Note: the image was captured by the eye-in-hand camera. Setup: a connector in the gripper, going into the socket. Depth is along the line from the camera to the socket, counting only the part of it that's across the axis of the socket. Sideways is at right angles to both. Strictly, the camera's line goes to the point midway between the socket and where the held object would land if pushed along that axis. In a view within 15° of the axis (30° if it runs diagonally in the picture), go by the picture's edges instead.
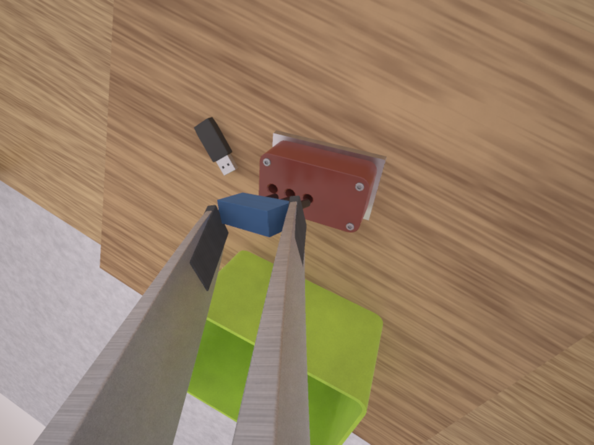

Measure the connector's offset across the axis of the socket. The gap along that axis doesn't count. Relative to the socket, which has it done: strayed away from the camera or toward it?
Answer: toward
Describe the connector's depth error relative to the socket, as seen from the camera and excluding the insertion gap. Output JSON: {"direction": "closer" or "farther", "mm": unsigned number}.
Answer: {"direction": "closer", "mm": 8.0}
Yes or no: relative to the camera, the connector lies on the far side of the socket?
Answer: No
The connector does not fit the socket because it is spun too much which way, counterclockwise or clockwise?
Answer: counterclockwise
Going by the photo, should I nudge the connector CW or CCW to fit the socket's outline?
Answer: Nudge it 15° CW.
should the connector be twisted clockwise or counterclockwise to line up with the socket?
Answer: clockwise
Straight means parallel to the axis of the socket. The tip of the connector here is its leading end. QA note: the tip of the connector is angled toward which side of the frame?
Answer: Right
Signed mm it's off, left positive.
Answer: -2.7 mm
